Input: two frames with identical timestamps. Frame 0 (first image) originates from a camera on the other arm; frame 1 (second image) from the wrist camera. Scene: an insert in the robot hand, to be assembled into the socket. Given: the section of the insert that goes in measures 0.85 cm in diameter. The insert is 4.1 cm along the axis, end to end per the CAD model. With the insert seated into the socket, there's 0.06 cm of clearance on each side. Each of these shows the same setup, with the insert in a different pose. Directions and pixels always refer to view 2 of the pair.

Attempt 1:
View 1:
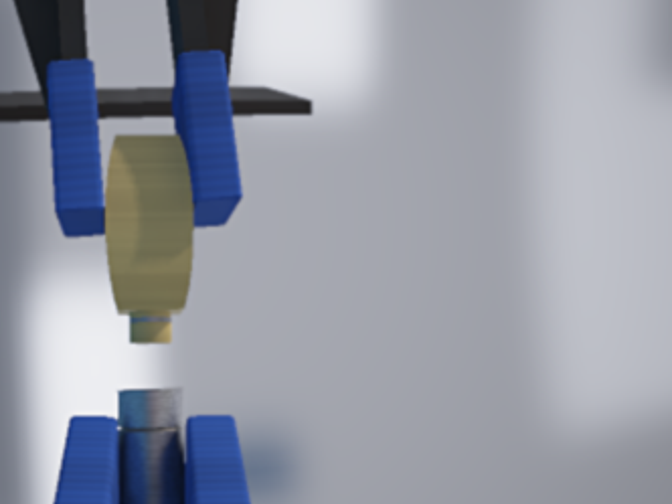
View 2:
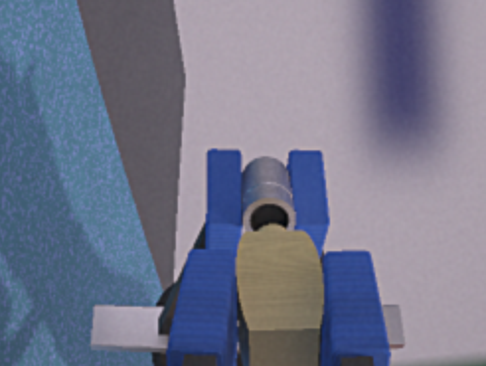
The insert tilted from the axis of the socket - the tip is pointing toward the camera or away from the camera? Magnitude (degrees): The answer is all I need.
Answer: 0 degrees

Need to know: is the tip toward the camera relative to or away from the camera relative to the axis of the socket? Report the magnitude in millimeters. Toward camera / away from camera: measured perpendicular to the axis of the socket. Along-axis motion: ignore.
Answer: toward, 0.1 mm
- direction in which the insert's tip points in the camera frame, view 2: [-0.06, -0.31, 0.95]
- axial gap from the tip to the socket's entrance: 8.9 mm

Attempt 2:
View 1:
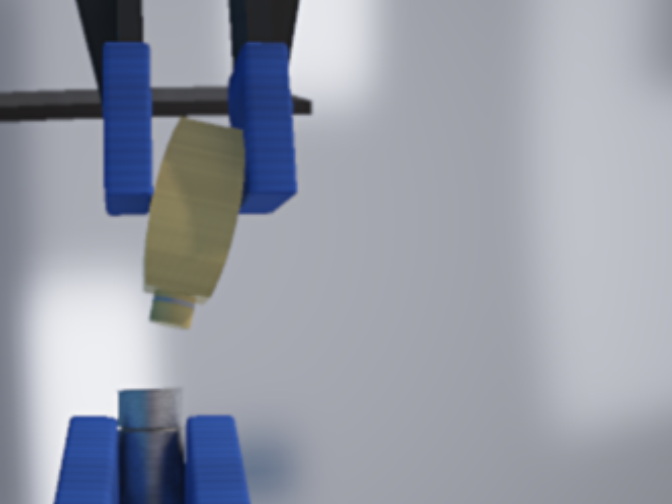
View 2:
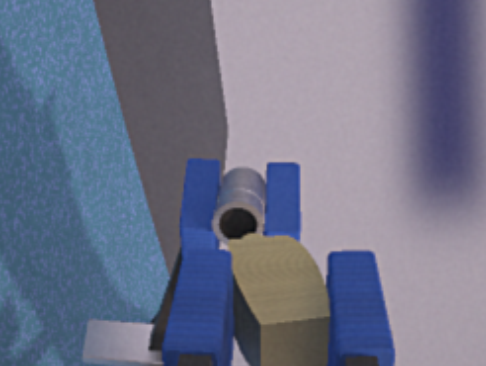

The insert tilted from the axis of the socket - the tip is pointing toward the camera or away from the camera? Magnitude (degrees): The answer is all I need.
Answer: away, 2 degrees
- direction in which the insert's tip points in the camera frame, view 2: [-0.22, -0.21, 0.95]
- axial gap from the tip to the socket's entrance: 12.4 mm

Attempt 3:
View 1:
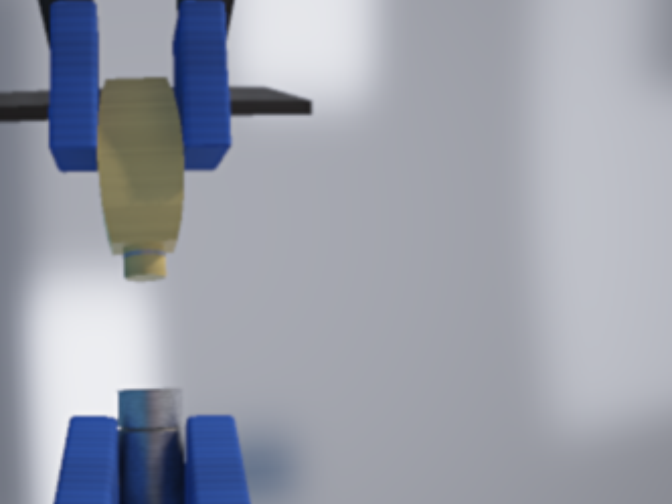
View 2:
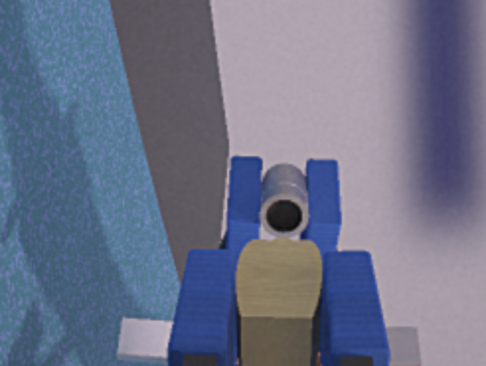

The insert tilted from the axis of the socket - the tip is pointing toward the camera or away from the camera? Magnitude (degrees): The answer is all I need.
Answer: away, 3 degrees

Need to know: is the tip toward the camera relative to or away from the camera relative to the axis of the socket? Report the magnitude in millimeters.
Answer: toward, 0.4 mm
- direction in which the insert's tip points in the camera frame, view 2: [0.04, -0.17, 0.99]
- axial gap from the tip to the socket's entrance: 21.9 mm

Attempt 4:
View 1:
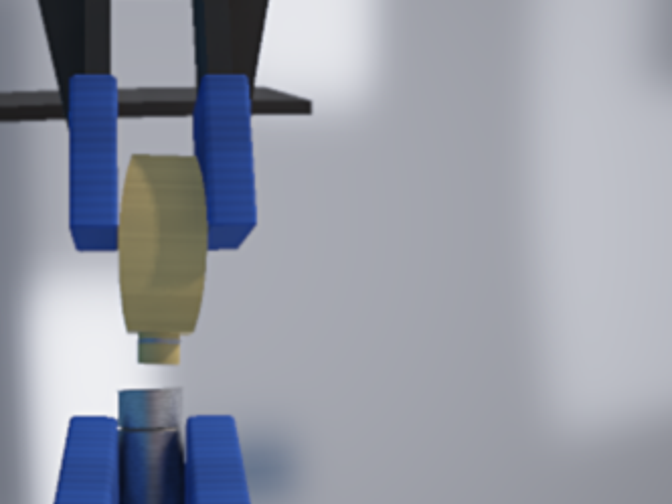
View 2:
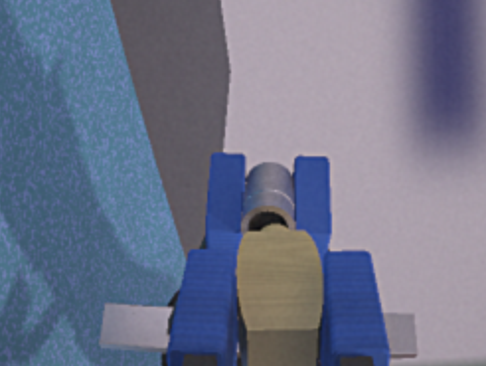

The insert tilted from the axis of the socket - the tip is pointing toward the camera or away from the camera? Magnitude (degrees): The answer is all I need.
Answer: away, 1 degree
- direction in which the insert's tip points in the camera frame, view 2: [-0.03, -0.31, 0.95]
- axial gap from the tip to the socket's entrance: 4.7 mm

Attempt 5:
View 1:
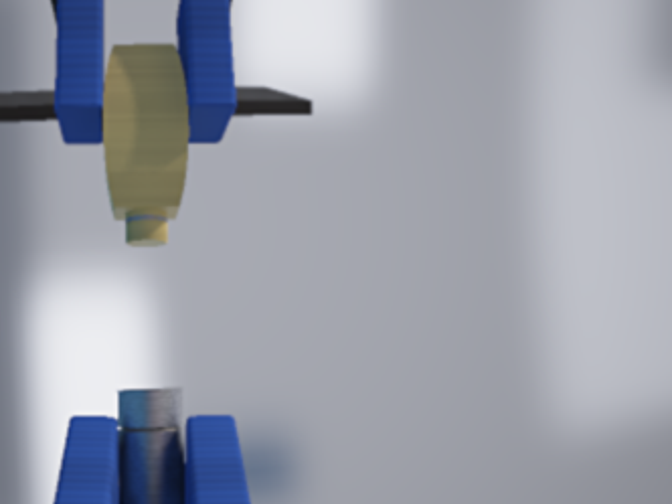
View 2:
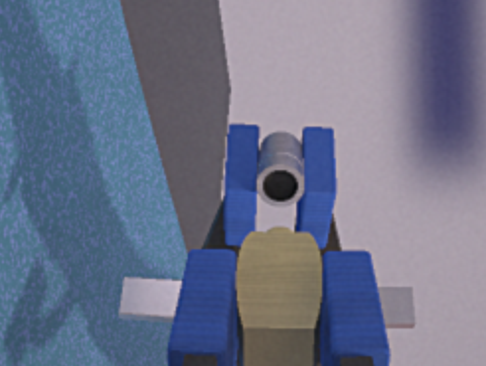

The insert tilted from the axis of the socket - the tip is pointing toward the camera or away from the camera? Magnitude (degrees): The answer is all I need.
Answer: 0 degrees

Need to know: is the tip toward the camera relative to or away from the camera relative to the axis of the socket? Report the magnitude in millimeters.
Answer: 0.0 mm
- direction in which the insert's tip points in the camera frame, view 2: [0.01, -0.29, 0.96]
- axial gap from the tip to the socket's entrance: 28.8 mm
